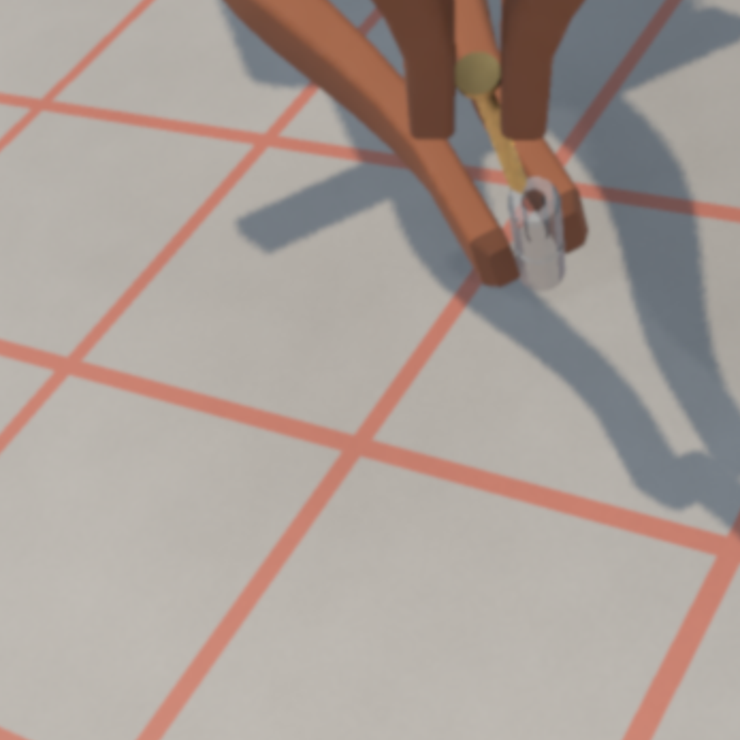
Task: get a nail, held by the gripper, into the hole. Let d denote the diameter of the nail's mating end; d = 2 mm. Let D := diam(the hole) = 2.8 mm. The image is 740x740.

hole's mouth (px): [533, 200]
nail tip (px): [521, 193]
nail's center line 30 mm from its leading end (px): [476, 73]
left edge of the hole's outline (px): [521, 202]
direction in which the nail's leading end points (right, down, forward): [0.20, 0.42, 0.88]
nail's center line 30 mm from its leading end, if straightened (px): [505, 72]
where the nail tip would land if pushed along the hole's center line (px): [524, 212]
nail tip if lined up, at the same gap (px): [531, 180]
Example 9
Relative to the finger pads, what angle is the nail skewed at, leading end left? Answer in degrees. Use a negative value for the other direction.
-9.1
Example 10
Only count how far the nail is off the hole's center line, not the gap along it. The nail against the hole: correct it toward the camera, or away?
away
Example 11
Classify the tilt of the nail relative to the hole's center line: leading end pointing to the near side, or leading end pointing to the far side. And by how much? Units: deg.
near side, 0.6 degrees
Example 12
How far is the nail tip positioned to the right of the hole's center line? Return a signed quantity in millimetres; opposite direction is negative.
-1.2
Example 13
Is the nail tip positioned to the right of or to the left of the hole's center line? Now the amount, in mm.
left, 1.2 mm
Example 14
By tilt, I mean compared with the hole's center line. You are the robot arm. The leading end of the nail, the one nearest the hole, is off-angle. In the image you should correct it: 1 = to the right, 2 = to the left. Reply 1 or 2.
2
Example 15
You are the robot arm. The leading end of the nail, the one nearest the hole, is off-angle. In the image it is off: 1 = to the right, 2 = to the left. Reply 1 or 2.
1
